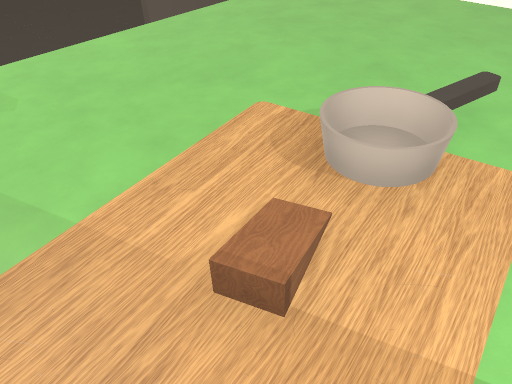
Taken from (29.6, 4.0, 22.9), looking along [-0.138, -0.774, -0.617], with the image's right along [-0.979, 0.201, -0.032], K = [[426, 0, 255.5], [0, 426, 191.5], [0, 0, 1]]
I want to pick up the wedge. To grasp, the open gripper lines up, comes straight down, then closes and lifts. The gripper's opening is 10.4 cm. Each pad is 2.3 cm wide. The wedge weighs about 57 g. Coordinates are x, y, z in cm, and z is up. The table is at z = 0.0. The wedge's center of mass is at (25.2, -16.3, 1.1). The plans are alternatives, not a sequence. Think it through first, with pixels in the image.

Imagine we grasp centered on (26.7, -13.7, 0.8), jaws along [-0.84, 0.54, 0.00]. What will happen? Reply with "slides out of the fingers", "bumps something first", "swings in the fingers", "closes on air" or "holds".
Open fingertips: (185, 268) and (335, 311)
Their height above the table: 0.8 cm
Way in: clear.
The fingers overlap it by 2.3 cm from their tips.
Width at the pads: 5.1 cm
Once gripped, the pads press on it head-on.
Weight: about 57 g
Center of mass: (270, 253), 3.2 cm horizontally from the middle of where it's gripped
The pads can hold that.
Answer: holds

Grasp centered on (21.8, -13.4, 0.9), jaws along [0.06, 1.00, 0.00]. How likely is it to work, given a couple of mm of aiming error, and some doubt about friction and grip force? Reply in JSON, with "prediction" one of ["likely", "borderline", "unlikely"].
Open fingertips: (311, 225) and (356, 349)
Their height above the table: 0.9 cm
Way in: a finger hits the wedge at (297, 224).
Answer: {"prediction": "unlikely"}

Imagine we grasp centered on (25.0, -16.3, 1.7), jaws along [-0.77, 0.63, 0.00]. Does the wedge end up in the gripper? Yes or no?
Open fingertips: (208, 224) and (344, 271)
Their height above the table: 1.7 cm
Way in: clear.
The fingers overlap it by 0.8 cm from their tips.
Width at the pads: 5.1 cm
Once gripped, the pads press on it head-on.
Weight: about 57 g
Center of mass: (270, 253), 0.0 cm horizontally from the middle of where it's gripped
The pads can hold that.
Answer: Yes

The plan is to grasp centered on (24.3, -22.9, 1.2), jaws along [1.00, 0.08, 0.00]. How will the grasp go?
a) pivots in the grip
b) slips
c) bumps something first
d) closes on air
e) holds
Open fingertips: (199, 205) and (321, 180)
Their height above the table: 1.2 cm
Way in: clear.
Between the pads: nothing. They close 0.5 cm short of it.
Answer: d

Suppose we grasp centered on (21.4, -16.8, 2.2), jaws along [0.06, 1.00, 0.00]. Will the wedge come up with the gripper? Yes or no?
Open fingertips: (303, 184) and (342, 286)
Their height above the table: 2.2 cm
Way in: clear.
Between the pads: nothing. They close 0.3 cm short of it.
Answer: No
